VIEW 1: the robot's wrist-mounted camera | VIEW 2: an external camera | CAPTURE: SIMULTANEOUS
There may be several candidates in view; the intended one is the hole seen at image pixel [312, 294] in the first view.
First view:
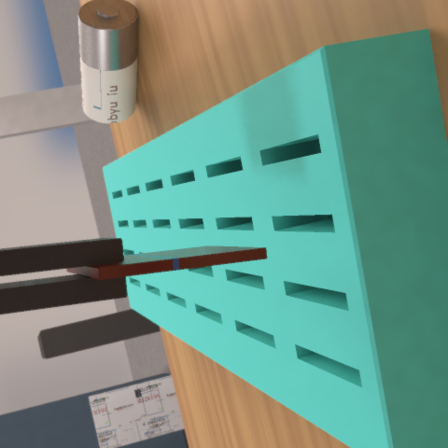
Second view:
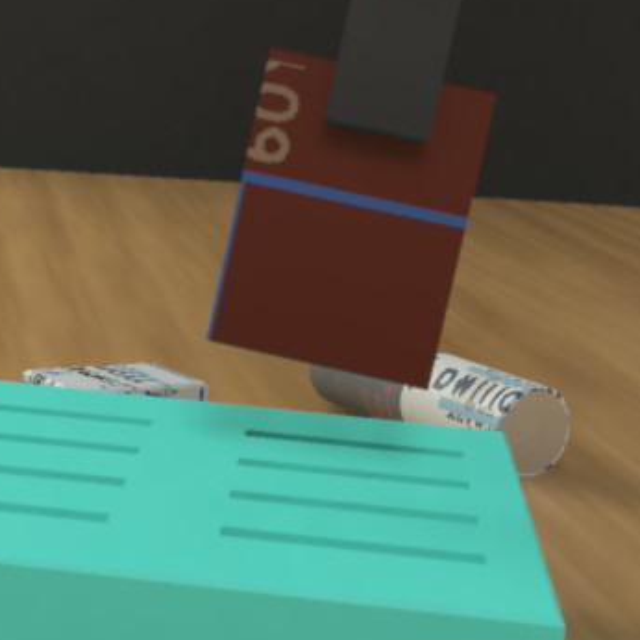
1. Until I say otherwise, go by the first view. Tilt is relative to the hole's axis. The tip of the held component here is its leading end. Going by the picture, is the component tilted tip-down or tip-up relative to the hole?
tip-down
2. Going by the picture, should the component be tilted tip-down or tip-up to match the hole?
tip-up
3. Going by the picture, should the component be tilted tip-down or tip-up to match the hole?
tip-up
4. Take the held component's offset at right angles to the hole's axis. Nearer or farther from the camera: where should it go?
nearer
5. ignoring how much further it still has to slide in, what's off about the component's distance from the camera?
it's too far
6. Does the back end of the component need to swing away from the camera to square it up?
Yes
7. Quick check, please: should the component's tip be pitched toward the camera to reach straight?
Yes
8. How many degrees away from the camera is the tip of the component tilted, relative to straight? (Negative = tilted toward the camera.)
8°
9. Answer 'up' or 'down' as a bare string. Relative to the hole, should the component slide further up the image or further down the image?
down
